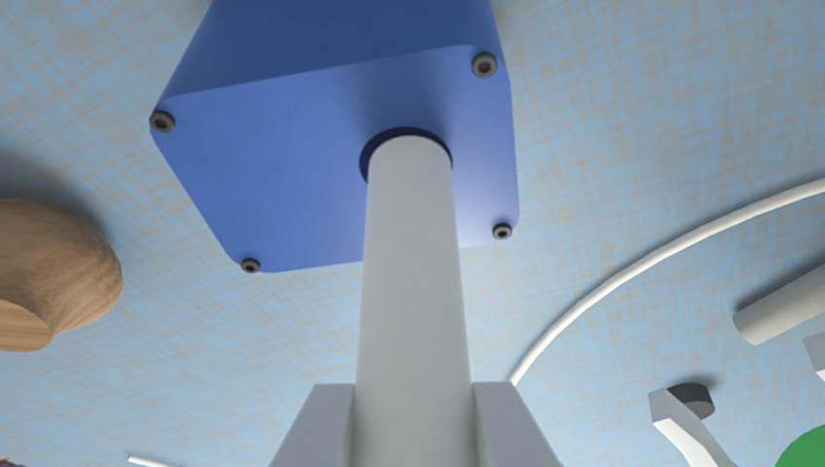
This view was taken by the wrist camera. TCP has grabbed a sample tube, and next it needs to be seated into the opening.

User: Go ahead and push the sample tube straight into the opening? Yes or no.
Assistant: Yes. It's lined up and straight, so slide it straight in.
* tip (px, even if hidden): [410, 167]
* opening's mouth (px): [405, 165]
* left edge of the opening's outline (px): [358, 165]
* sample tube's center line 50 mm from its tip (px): [412, 333]
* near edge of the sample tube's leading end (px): [409, 137]
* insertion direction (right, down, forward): [-0.01, -0.72, 0.69]
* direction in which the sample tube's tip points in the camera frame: [-0.01, -0.72, 0.69]
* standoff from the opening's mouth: 1.7 mm
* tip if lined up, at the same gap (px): [405, 169]
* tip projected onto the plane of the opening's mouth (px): [409, 162]
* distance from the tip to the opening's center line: 1.4 mm
